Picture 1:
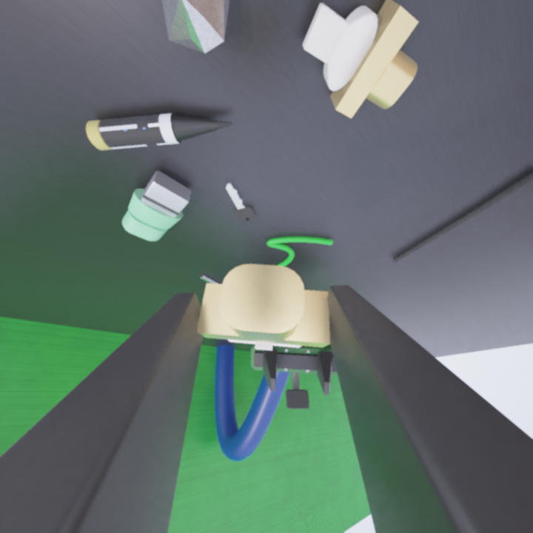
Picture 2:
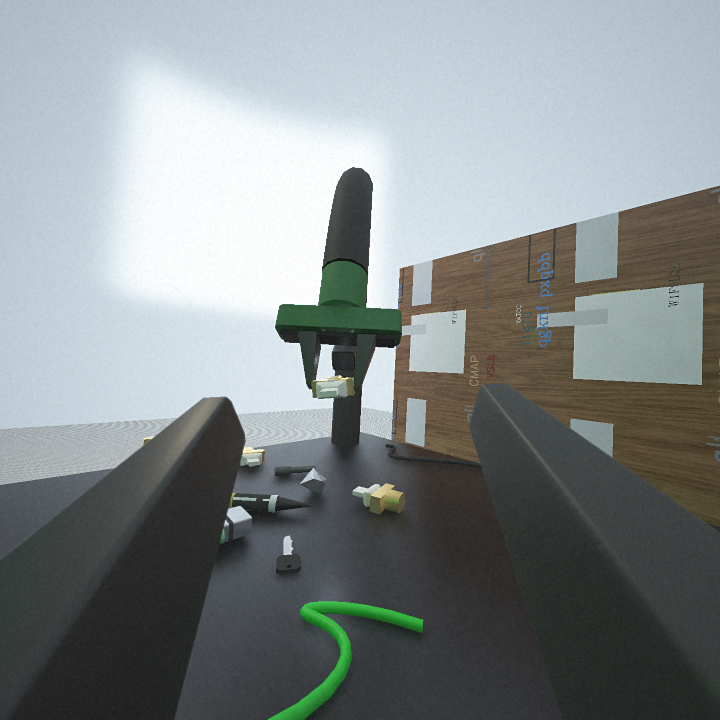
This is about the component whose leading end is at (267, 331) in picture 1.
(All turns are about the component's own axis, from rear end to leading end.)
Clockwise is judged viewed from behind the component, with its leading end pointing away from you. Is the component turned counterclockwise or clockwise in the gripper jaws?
Clockwise

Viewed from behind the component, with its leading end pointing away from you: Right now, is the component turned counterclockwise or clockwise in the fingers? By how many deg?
7.1° clockwise

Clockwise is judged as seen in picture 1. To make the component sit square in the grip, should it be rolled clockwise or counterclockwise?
Counterclockwise
